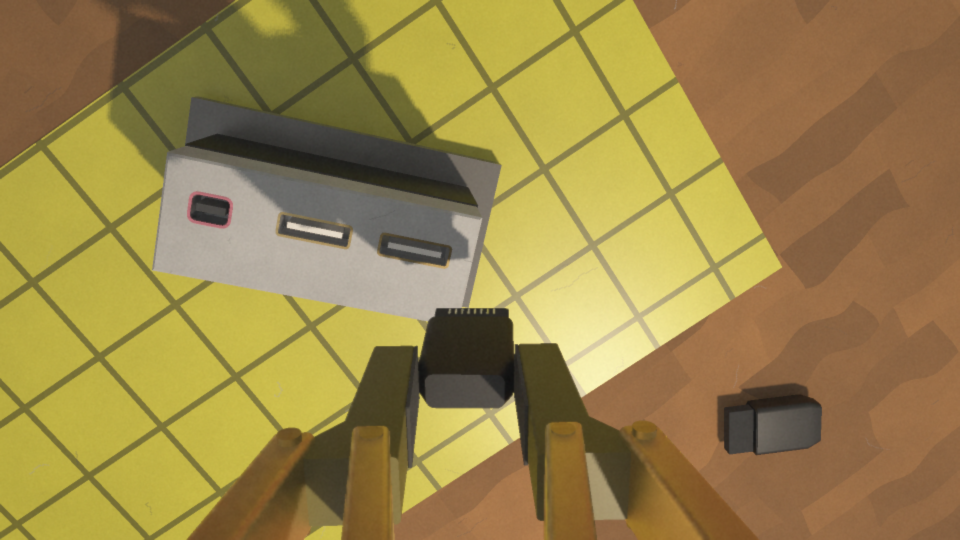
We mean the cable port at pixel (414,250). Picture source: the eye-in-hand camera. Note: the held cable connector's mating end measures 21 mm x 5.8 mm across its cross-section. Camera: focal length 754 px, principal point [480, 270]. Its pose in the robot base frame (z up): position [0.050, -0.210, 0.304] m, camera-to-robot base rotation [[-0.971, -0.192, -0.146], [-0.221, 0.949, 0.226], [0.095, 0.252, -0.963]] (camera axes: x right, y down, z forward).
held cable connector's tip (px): [472, 317]
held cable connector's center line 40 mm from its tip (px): [465, 387]
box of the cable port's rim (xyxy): [379, 234, 450, 266]
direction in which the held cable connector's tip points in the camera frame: [0.03, -0.36, 0.93]
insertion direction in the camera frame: [-0.09, -0.25, 0.96]
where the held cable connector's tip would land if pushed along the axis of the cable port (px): [465, 293]
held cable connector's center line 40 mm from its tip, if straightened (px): [486, 369]

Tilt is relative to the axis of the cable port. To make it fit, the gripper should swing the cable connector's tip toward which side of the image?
Left

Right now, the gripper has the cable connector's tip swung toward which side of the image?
Right

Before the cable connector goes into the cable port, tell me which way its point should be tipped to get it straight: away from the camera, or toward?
Away

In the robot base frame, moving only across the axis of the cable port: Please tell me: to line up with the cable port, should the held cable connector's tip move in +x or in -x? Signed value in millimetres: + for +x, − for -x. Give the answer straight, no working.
18.8

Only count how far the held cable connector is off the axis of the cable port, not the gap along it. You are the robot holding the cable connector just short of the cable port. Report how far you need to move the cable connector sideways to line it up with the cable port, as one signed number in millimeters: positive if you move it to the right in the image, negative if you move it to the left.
-13.6 mm

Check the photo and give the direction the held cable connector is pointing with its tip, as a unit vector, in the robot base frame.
[-0.10, -0.14, -0.99]

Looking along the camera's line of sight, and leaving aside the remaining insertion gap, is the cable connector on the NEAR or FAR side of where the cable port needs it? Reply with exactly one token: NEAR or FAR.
FAR

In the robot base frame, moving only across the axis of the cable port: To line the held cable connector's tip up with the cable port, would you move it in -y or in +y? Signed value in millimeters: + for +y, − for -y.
-10.5

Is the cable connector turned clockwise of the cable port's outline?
No.

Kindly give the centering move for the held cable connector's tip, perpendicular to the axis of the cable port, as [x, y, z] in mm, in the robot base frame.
[18.8, -10.5, 0.0]

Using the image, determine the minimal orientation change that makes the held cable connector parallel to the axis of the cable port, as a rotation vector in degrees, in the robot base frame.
[8, -6, 0]
